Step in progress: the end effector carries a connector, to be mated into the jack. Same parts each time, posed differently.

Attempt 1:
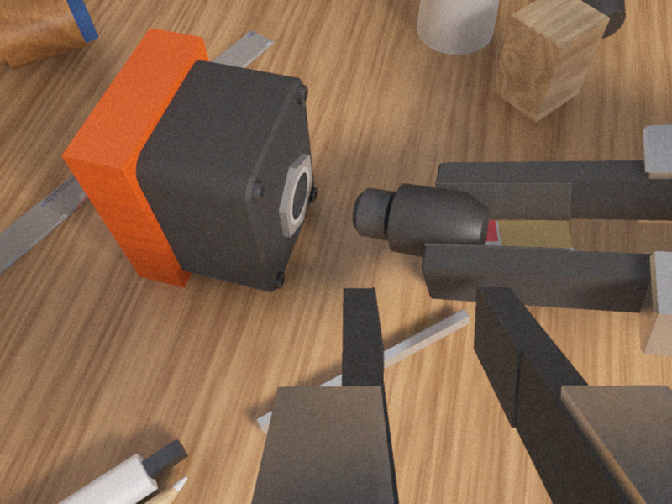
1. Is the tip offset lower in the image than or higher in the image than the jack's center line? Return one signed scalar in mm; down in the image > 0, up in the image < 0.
+0.6

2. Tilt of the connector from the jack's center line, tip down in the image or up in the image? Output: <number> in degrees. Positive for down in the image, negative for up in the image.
+3

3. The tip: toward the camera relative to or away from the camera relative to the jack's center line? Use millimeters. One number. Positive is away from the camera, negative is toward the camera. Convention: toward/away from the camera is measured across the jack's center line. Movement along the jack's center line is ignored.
-6.1

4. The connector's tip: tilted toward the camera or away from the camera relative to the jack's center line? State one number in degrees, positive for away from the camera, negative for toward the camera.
+11

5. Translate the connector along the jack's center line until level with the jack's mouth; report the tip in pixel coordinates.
(295, 196)

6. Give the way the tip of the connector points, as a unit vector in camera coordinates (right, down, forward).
[-0.91, -0.18, 0.36]

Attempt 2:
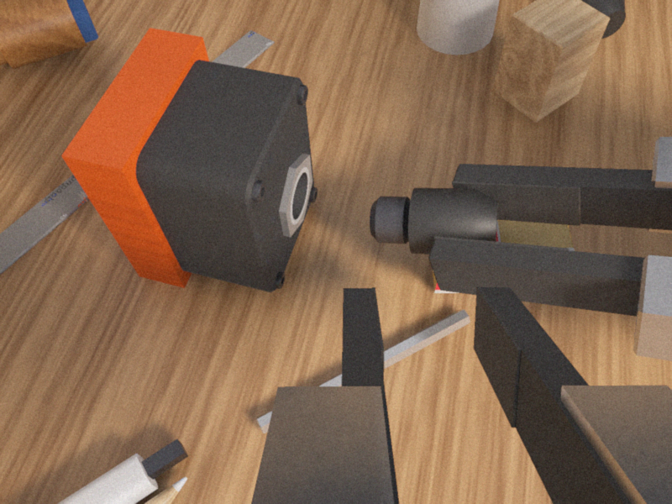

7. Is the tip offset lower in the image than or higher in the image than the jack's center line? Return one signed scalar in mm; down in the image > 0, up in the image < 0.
+2.4

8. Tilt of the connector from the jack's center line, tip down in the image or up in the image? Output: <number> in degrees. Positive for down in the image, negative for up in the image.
+10

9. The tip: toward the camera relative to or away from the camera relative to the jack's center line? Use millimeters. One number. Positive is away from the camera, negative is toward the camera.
+3.6

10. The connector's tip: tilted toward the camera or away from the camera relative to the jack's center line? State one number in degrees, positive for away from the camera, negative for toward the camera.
+5

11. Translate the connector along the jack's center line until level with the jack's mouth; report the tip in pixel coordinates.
(301, 203)

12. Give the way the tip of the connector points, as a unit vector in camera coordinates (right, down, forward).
[-0.96, -0.05, 0.27]

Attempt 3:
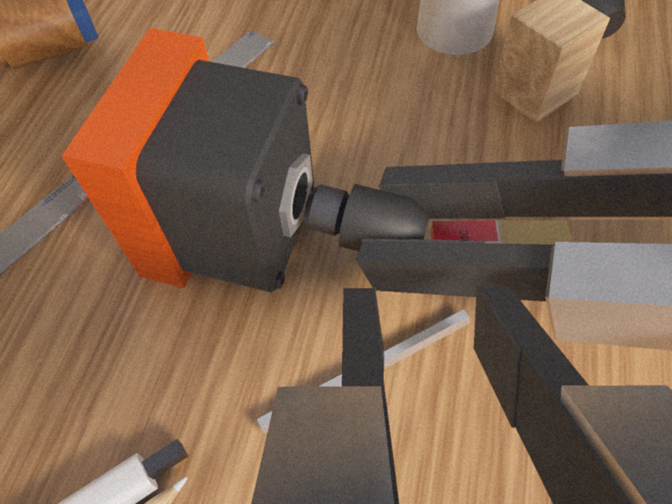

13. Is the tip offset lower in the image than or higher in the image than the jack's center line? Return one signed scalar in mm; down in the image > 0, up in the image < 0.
+2.4

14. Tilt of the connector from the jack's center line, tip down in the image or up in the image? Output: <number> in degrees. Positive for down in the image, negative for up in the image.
-2

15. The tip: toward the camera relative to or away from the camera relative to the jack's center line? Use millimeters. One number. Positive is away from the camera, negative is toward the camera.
+1.0

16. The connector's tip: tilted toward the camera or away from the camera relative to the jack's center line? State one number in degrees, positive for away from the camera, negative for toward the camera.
-3

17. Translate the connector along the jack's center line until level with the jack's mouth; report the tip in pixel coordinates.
(299, 203)

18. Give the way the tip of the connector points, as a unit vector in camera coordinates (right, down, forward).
[-0.96, -0.26, 0.12]

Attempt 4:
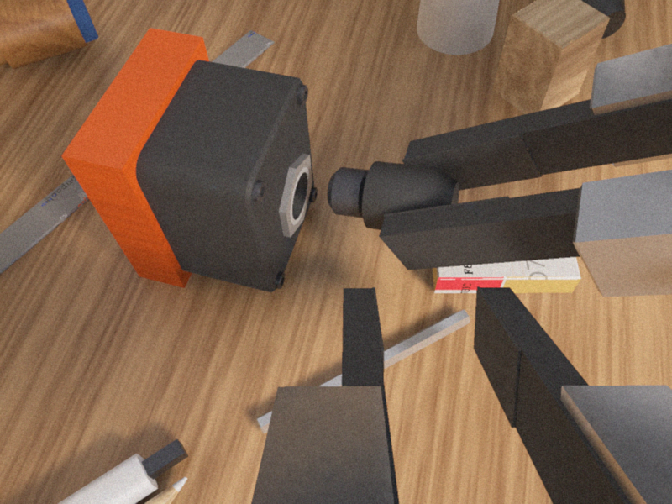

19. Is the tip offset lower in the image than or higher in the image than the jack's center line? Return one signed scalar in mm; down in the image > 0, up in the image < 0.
-4.4

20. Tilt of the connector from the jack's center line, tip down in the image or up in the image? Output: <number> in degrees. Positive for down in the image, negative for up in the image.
+5

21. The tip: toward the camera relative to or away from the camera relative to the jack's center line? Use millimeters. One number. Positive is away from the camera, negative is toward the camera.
-2.2

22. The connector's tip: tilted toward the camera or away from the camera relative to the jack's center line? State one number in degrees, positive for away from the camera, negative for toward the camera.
+8

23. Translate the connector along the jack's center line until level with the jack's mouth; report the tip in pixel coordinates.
(301, 183)

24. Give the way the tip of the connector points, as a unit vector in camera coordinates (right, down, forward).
[-0.94, -0.15, 0.32]

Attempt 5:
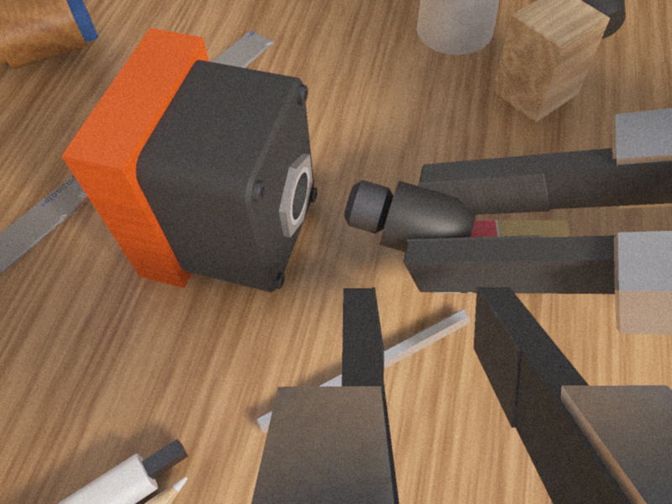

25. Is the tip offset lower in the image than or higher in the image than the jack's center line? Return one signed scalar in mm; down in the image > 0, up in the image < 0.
-1.9

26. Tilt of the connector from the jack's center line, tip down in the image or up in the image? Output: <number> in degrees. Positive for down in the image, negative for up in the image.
-4

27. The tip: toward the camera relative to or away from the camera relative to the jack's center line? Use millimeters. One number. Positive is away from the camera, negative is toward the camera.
-2.9

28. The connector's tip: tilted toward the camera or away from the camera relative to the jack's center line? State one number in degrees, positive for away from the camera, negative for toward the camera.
-5

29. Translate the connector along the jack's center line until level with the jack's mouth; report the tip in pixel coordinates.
(299, 190)

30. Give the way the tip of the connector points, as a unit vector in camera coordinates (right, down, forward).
[-0.95, -0.29, 0.08]

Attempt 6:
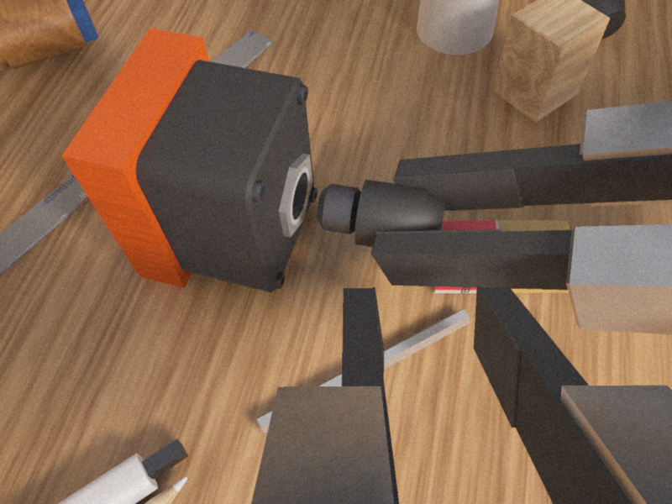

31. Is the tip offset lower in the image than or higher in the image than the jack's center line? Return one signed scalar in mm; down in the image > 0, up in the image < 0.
+1.8

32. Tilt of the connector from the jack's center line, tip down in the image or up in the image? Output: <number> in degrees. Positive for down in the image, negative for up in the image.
+4

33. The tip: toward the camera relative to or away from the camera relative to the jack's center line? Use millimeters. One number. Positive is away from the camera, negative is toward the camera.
-1.1

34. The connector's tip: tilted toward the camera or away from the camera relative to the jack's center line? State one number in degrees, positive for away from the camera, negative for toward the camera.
-2

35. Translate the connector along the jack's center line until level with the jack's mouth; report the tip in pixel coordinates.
(298, 200)

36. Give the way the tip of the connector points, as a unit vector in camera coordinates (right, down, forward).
[-0.98, -0.16, 0.14]

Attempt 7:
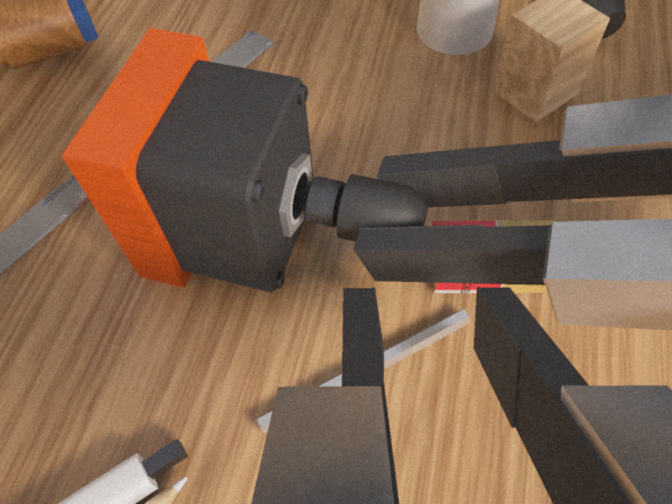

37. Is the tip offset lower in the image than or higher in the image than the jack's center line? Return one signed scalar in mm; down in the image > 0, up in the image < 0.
0.0

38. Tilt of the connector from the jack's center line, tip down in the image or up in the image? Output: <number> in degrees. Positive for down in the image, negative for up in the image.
0

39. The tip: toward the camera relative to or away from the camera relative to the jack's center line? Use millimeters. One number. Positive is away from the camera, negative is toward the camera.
0.0

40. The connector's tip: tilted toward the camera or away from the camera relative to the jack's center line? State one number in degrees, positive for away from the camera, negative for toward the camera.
0

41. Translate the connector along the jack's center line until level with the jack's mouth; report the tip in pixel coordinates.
(300, 196)

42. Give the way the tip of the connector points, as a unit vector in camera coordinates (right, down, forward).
[-0.96, -0.22, 0.17]

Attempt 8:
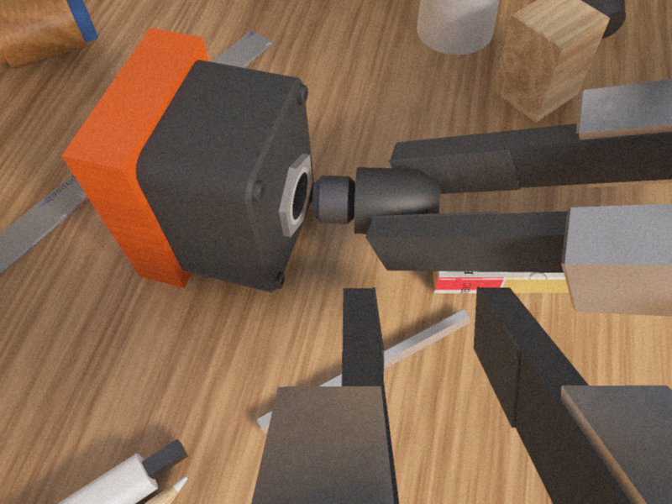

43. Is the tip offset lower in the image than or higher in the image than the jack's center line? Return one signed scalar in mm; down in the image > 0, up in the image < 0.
0.0

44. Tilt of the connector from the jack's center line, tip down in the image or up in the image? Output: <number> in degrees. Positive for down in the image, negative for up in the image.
+10

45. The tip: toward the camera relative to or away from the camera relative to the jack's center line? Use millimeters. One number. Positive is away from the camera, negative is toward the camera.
-4.6

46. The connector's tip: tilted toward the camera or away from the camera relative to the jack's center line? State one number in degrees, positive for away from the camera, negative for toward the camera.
-7

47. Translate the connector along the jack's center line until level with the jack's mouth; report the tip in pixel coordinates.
(296, 195)

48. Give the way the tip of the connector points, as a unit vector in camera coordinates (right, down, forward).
[-1.00, -0.04, 0.06]
